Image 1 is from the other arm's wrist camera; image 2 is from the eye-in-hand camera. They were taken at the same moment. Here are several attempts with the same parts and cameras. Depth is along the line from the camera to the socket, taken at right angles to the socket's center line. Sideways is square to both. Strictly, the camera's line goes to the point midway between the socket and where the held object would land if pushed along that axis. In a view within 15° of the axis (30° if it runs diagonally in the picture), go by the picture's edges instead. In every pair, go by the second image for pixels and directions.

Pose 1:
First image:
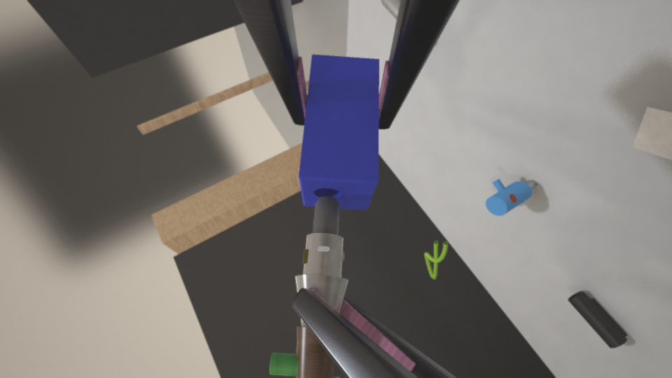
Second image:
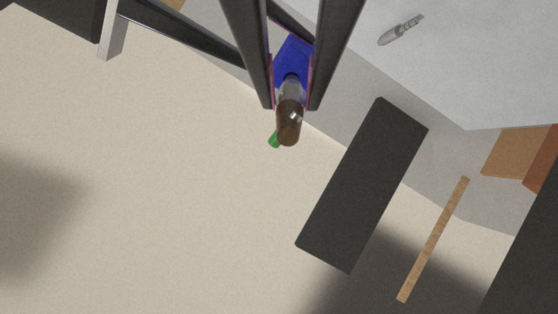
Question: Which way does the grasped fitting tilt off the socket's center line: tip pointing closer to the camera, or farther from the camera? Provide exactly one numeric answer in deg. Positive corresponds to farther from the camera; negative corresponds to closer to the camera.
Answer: 0
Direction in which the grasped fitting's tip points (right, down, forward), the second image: [0.06, -0.57, 0.82]

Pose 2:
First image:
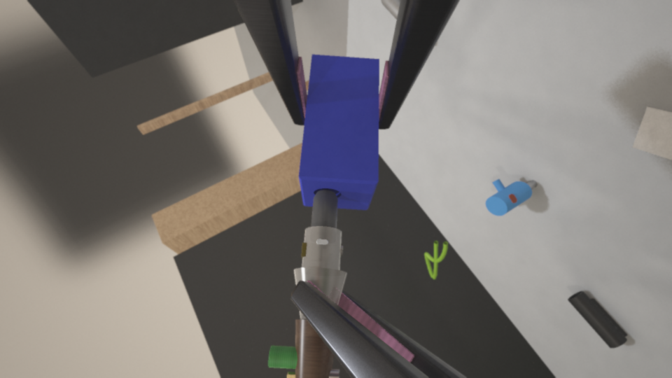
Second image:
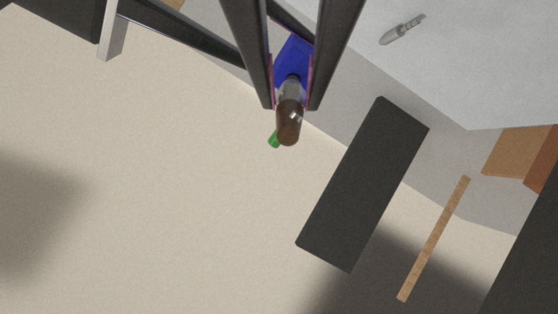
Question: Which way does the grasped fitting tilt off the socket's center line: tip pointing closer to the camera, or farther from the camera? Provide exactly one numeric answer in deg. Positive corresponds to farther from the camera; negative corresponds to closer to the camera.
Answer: 0
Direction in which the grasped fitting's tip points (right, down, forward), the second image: [0.06, -0.57, 0.82]

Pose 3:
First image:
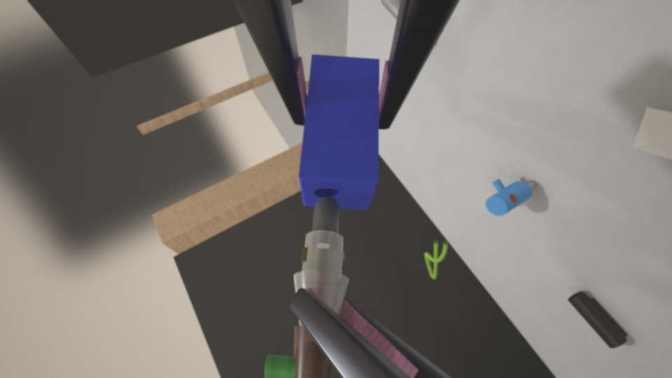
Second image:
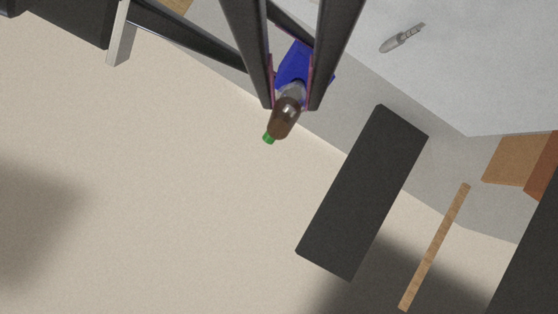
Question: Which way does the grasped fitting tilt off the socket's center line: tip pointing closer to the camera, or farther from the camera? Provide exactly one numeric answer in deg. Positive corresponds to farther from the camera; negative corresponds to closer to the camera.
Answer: +4
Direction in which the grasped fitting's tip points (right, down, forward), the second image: [0.18, -0.48, 0.86]

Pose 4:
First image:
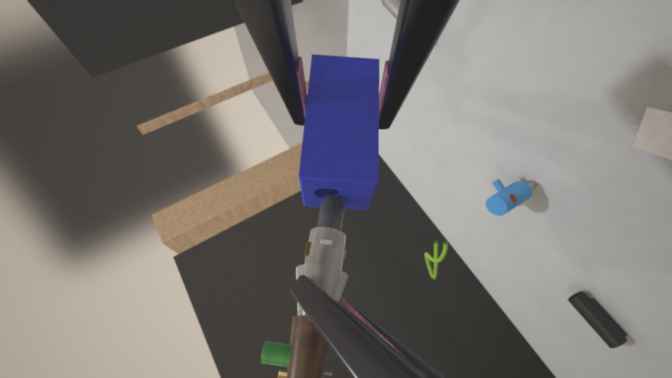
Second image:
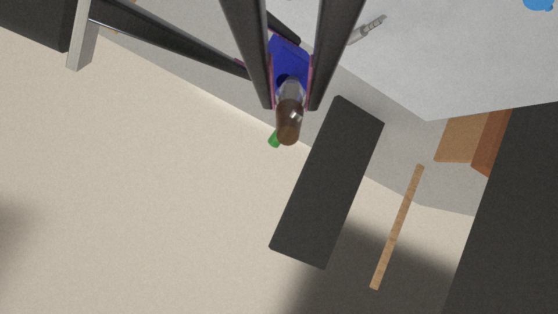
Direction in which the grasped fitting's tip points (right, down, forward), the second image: [0.06, -0.56, 0.83]

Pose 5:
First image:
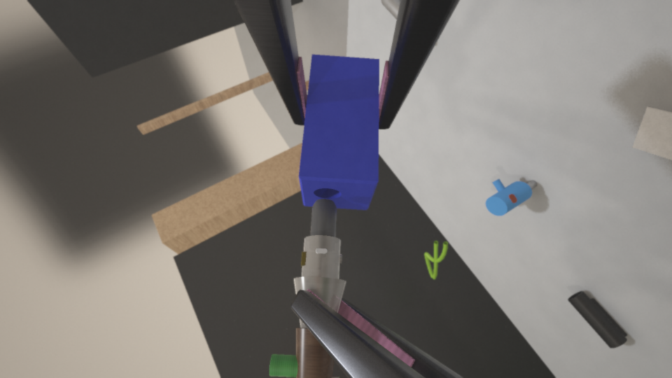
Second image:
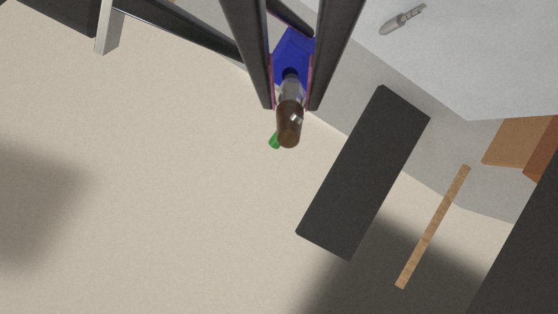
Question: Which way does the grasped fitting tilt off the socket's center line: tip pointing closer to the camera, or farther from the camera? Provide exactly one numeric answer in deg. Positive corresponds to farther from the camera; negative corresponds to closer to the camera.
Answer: 0
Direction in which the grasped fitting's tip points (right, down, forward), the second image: [0.05, -0.59, 0.80]
